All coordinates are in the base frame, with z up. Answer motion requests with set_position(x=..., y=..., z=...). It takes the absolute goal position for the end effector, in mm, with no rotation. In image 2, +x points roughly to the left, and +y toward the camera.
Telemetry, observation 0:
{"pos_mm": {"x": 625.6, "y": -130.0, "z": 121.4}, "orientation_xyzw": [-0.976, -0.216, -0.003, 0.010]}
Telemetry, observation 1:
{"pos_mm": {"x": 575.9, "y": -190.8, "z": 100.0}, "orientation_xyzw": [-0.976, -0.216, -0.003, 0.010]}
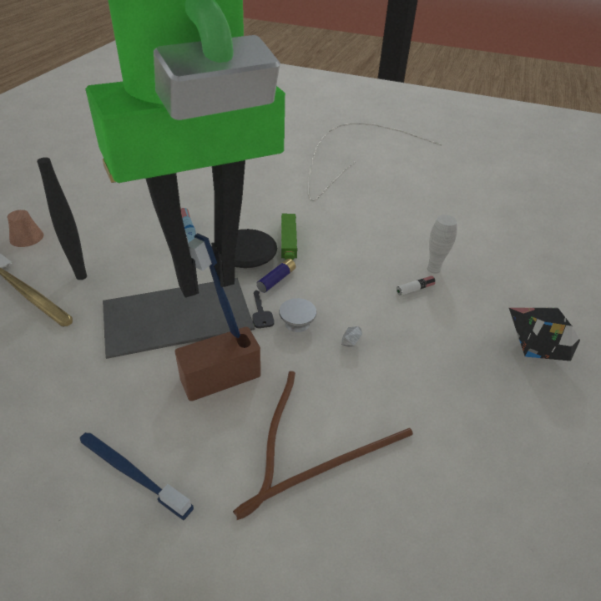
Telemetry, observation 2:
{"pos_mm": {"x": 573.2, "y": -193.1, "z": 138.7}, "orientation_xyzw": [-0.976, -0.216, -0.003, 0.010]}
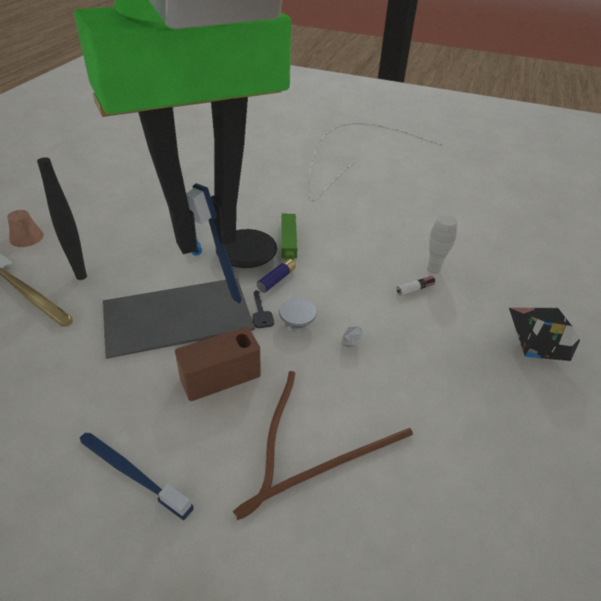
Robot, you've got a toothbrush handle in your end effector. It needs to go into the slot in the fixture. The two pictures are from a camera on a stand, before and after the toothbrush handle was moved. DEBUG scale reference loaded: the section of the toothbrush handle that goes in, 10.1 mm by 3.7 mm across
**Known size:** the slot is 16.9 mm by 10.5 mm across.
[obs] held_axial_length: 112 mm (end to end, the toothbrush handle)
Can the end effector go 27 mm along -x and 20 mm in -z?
set_position(x=546.2, y=-193.1, z=118.7)
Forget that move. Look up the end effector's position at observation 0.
{"x": 625.6, "y": -130.0, "z": 121.4}
